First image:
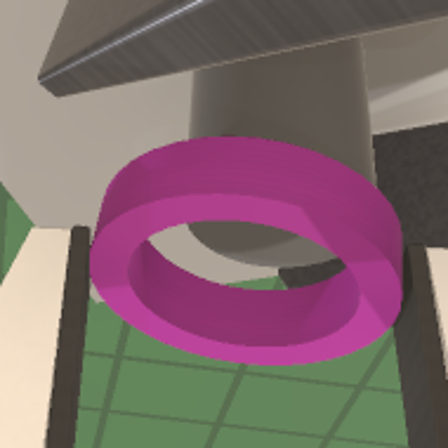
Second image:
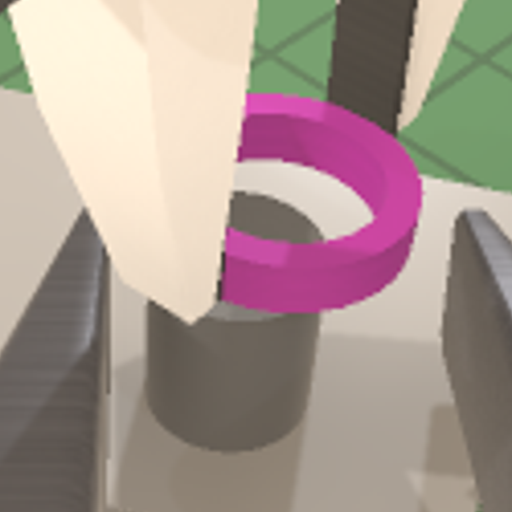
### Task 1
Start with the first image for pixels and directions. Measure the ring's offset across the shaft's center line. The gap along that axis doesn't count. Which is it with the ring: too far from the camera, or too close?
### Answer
Too close to the camera, 2.4 mm.

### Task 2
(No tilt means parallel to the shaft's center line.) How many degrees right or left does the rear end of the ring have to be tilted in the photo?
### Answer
6° right.

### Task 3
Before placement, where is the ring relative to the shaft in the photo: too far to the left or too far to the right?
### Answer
It's too far to the left.

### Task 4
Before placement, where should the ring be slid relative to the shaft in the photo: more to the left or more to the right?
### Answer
It should be slid more to the right.

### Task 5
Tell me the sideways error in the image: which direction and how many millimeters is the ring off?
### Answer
Left, 2.7 mm
